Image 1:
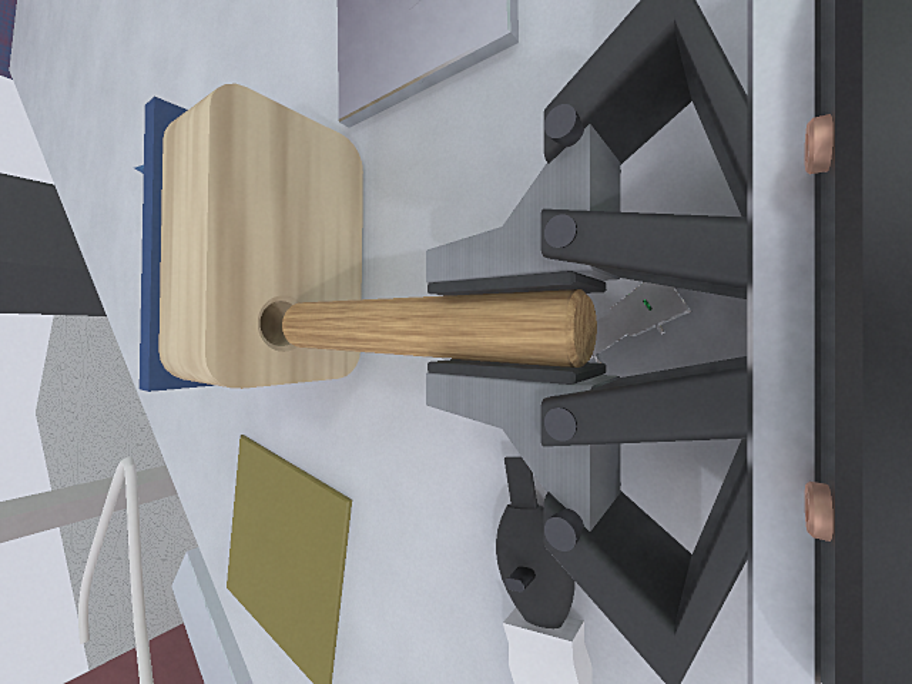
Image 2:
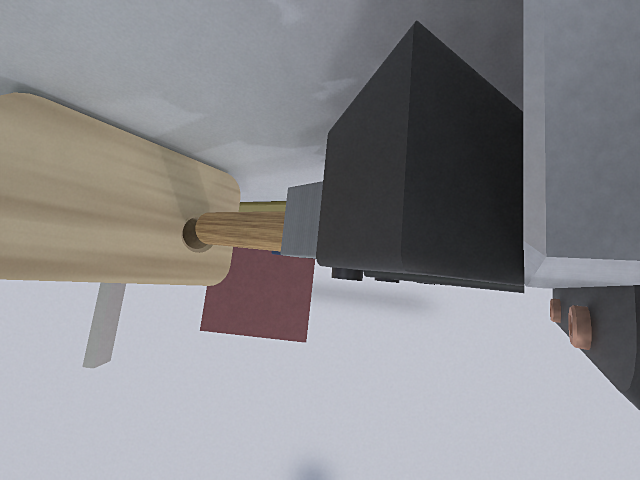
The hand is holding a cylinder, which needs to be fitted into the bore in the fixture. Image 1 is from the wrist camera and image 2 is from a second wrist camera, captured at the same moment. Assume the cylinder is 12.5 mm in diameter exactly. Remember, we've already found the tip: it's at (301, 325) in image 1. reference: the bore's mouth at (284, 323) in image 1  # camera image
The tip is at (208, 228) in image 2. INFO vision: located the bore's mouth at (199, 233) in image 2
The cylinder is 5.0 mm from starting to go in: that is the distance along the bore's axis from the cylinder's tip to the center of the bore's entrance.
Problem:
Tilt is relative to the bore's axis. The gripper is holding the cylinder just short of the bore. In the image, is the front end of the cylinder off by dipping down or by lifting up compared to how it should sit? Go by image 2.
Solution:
up
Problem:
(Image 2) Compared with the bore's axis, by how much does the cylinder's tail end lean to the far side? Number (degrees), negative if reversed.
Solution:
0
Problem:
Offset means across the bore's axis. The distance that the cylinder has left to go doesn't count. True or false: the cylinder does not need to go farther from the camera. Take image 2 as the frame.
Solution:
True
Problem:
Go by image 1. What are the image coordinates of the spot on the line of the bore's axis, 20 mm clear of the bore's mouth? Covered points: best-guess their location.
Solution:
(329, 323)
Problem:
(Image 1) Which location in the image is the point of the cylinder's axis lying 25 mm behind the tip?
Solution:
(360, 325)
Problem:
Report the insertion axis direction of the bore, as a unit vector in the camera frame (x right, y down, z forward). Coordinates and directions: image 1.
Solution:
[-0.80, 0.00, 0.60]
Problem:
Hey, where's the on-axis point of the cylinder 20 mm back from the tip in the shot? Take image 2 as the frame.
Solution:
(242, 229)
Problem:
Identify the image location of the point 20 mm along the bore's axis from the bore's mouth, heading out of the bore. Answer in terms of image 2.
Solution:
(231, 233)
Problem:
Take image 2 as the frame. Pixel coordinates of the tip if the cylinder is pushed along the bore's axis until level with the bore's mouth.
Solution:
(201, 228)
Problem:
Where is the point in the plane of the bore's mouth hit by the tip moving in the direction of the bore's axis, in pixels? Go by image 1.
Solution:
(291, 325)
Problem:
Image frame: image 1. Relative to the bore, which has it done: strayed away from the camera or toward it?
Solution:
away
